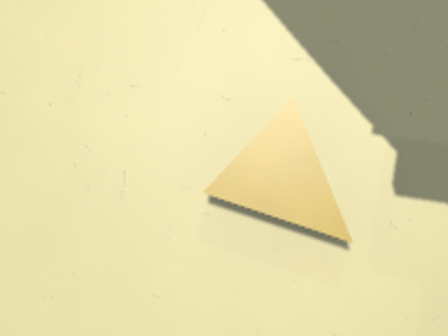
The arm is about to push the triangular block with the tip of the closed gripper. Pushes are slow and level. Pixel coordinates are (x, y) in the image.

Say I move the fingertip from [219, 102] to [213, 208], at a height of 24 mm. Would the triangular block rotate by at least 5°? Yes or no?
Yes
